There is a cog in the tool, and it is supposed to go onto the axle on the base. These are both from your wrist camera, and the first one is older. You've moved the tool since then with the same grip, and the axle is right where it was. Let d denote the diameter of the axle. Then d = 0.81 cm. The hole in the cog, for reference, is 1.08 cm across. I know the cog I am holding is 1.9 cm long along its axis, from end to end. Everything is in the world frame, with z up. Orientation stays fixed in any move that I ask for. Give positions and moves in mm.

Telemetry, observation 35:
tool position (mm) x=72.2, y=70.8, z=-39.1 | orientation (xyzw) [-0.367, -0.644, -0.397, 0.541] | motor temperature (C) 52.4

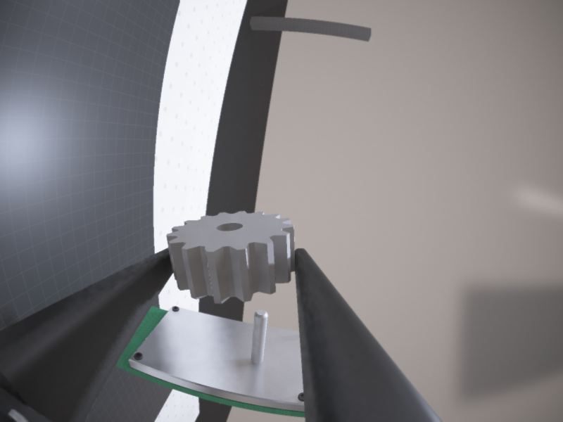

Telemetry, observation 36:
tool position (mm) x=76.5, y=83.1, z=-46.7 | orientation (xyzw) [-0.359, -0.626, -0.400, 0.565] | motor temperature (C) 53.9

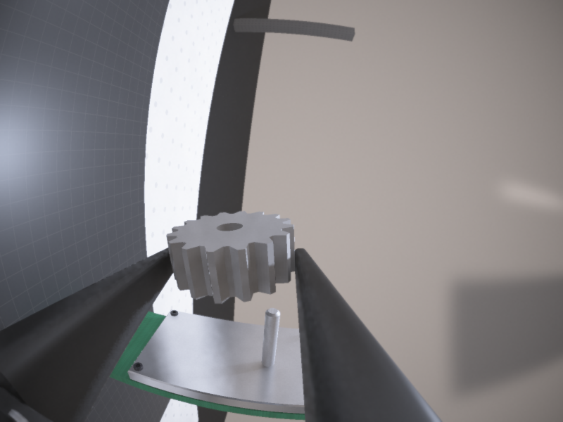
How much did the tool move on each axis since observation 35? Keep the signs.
x=4.3, y=12.3, z=-7.6
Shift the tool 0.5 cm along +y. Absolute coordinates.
x=76.5, y=88.1, z=-46.7
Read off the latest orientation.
[-0.359, -0.626, -0.400, 0.565]
